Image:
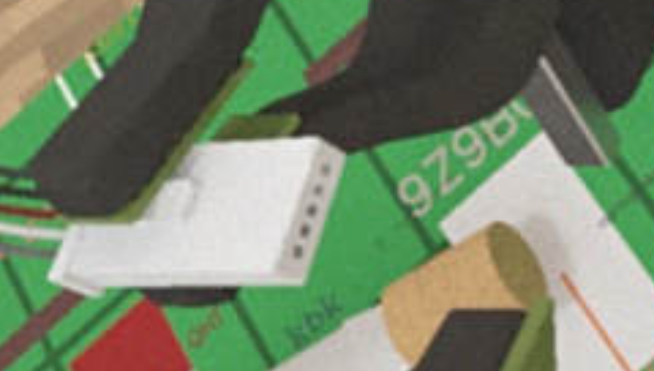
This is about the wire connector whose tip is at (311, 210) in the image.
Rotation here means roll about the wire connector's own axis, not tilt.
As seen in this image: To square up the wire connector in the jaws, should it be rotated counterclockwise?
No
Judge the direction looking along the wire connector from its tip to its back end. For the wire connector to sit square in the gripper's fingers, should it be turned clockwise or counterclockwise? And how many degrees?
Clockwise, 17°
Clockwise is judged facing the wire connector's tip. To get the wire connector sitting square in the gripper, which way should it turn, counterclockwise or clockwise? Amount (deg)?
Clockwise, 17°
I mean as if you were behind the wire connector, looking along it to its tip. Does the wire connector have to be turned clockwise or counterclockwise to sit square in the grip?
Counterclockwise
